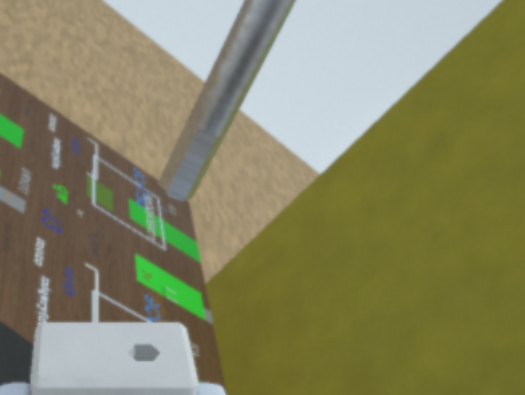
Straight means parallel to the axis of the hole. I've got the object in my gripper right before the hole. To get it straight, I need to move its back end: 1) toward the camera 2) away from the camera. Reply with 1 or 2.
1

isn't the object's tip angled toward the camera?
yes

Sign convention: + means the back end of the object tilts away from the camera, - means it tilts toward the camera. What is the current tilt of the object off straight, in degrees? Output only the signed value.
+3

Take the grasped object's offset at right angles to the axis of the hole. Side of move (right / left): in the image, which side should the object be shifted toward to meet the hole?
Left

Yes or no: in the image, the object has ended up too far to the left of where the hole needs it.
No

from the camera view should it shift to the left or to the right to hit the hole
to the left

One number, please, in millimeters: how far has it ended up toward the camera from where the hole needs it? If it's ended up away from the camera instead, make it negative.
+1.5 mm

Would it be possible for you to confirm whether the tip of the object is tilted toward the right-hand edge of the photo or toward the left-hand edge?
It is tilted toward the left-hand edge.

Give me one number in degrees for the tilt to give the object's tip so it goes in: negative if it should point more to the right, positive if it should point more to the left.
-21°
